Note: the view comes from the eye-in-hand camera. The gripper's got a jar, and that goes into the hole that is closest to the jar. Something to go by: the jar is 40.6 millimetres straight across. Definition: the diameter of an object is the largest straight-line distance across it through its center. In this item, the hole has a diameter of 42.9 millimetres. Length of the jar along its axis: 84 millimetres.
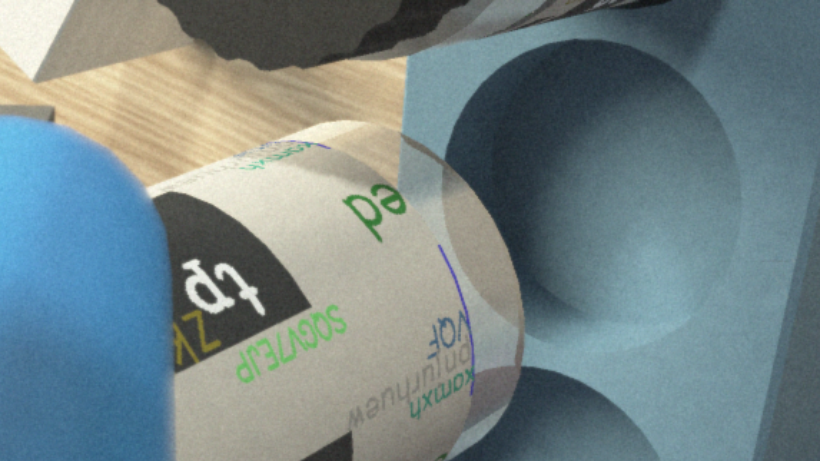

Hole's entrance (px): (578, 201)
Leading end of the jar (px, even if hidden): (380, 291)
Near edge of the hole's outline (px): (727, 135)
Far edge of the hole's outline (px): (456, 256)
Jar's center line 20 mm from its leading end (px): (260, 351)
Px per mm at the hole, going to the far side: 6.9
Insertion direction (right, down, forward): [0.70, -0.31, 0.64]
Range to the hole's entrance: 18.5 cm
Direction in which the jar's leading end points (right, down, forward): [0.74, -0.37, 0.56]
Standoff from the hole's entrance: 44.2 mm
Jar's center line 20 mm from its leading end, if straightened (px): (270, 340)
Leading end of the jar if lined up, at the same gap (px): (393, 283)
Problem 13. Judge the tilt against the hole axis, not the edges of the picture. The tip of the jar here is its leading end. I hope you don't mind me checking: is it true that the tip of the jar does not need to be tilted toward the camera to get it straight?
Yes
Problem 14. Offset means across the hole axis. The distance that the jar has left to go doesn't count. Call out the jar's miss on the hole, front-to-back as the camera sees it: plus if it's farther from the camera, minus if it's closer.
+2.2 mm
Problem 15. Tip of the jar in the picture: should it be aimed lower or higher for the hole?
lower
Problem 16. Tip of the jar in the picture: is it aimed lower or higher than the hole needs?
higher
